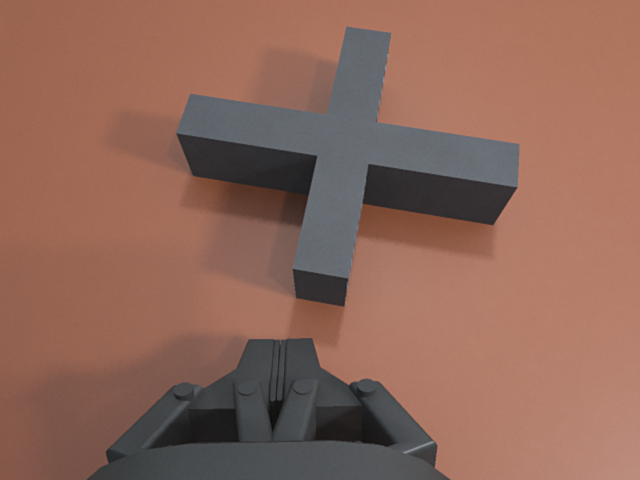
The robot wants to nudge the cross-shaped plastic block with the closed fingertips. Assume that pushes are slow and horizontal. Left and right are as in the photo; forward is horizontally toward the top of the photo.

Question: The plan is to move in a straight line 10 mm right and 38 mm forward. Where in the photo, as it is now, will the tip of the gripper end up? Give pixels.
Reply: (317, 239)

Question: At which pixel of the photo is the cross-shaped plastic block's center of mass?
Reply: (345, 161)

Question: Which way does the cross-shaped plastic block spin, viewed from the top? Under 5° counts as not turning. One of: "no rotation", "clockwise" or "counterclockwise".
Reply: no rotation
